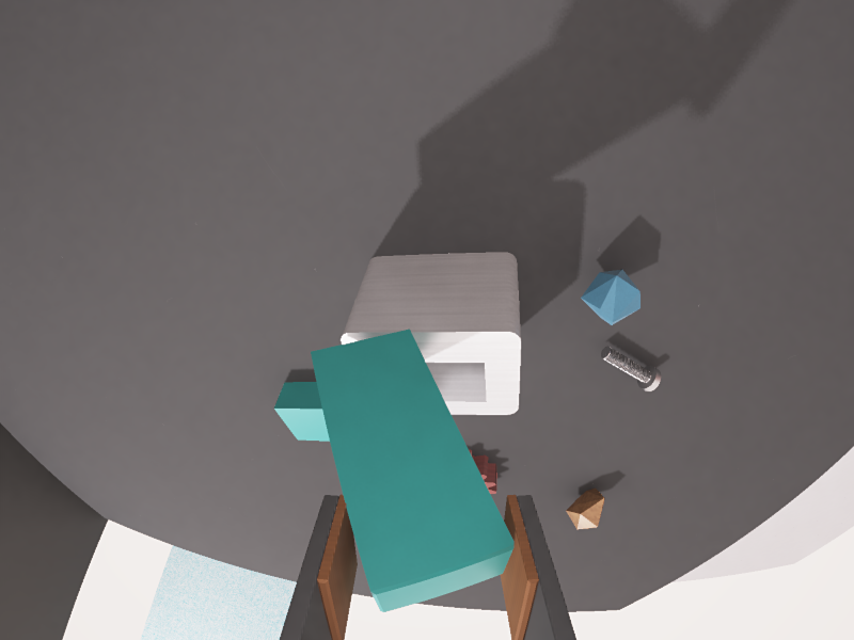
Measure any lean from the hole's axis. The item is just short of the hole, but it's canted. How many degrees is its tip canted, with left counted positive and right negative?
+25°

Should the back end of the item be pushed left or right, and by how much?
Left, 25°

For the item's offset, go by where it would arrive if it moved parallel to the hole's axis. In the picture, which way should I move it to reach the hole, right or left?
right

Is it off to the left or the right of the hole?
left

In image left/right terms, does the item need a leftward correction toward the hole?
No

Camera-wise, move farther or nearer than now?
Farther

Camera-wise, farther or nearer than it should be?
Nearer

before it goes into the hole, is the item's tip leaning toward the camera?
no

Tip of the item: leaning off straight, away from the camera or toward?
Away

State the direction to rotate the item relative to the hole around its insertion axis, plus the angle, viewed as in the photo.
counterclockwise, 7°
